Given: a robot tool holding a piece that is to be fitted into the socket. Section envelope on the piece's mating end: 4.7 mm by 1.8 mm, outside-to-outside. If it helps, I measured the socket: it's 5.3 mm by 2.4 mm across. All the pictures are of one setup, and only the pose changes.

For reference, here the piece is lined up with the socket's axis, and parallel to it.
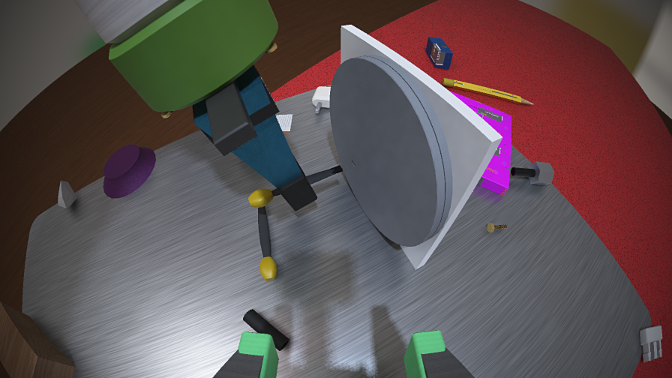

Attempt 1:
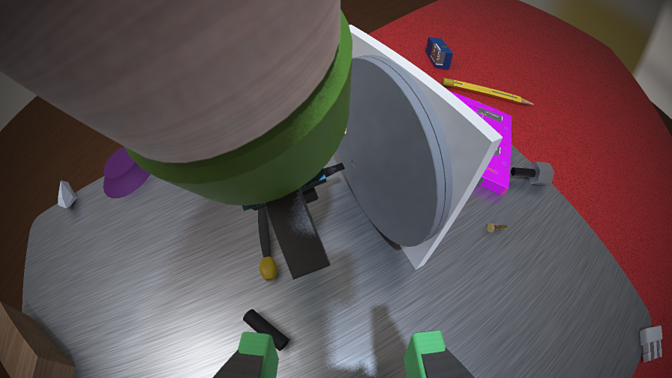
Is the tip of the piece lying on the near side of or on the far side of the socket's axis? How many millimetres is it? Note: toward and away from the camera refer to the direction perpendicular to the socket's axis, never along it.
0 mm
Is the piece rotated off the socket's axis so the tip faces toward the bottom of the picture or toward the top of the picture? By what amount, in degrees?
1° up
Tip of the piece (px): (343,165)
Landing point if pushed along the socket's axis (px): (352,162)

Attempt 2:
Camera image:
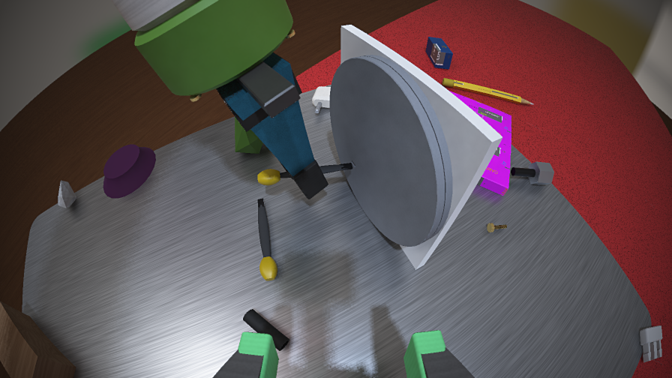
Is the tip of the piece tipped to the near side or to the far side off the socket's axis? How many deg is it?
10° to the near side
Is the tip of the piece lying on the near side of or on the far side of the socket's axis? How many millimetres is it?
1 mm to the far side
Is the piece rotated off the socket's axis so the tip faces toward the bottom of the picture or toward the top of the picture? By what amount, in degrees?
12° down
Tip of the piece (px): (351,165)
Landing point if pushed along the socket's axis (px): (353,165)

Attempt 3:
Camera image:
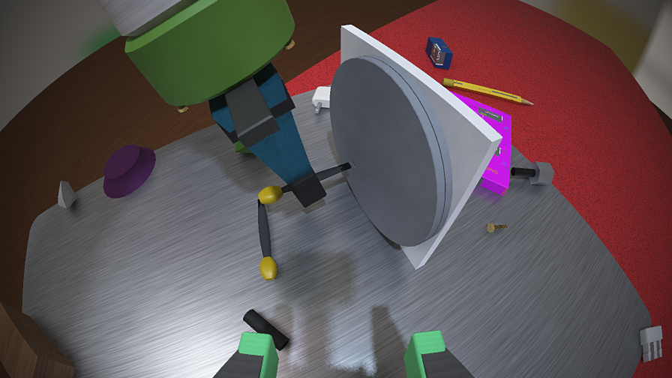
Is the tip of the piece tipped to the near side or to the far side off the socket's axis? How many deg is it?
0°
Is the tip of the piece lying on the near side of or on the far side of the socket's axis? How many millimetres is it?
0 mm
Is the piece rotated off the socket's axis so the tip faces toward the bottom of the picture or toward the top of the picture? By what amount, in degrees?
0°
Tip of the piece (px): (349,165)
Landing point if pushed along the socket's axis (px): (353,163)

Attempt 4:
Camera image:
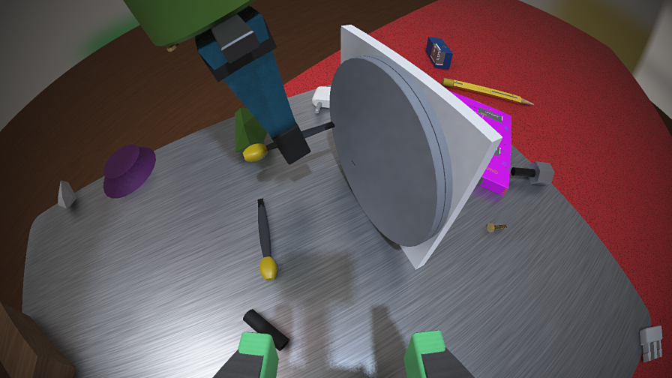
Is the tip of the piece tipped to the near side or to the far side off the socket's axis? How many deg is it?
2° to the far side
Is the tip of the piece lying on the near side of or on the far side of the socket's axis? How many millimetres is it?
5 mm to the far side
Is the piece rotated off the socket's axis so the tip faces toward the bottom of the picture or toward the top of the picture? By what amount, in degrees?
2° up
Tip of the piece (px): (333,124)
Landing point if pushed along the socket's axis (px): (337,123)

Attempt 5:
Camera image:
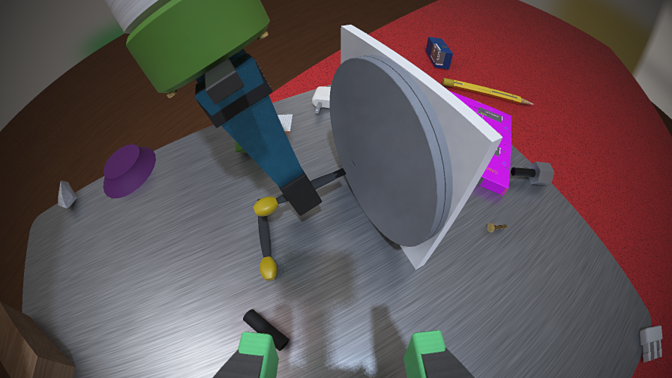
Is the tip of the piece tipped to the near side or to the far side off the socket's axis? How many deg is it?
1° to the near side
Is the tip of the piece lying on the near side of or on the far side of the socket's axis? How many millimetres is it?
1 mm to the near side
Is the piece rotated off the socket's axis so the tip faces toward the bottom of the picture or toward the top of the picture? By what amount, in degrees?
4° up
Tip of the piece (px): (344,171)
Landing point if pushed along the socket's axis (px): (355,167)

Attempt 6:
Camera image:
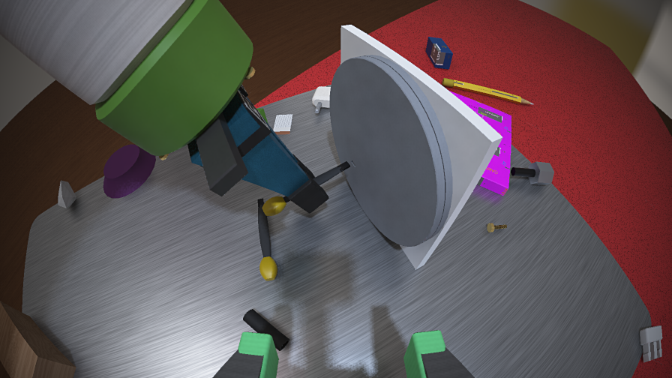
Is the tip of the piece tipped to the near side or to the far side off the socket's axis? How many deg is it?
5° to the near side
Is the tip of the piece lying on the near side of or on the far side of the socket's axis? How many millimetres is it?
1 mm to the near side
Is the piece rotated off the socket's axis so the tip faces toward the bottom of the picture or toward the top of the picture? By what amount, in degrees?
9° up
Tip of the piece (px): (348,163)
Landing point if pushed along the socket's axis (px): (353,162)

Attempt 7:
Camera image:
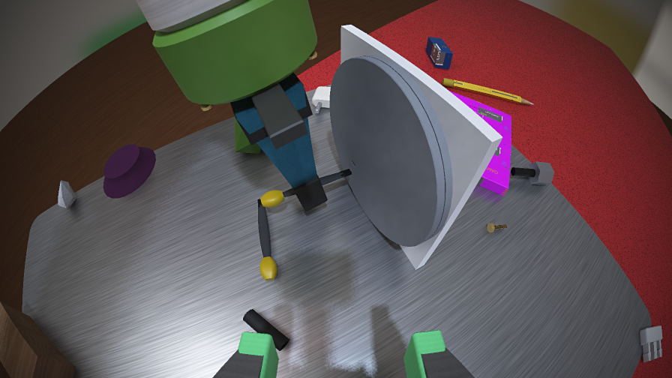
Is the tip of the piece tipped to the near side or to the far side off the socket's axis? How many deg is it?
4° to the near side
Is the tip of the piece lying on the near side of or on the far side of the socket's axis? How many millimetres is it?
5 mm to the far side
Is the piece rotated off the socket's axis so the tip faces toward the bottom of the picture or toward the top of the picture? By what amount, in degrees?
1° down
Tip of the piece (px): (350,171)
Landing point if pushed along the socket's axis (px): (353,170)
